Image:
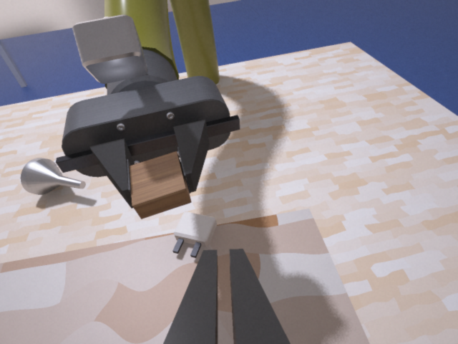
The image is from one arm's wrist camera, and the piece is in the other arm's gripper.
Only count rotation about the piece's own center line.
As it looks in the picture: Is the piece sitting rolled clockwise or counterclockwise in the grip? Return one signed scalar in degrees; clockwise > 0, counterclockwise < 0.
-5
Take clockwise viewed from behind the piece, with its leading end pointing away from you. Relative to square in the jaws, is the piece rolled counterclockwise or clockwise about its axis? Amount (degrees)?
5° clockwise
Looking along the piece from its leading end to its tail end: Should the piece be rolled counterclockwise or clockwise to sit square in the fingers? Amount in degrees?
5° clockwise
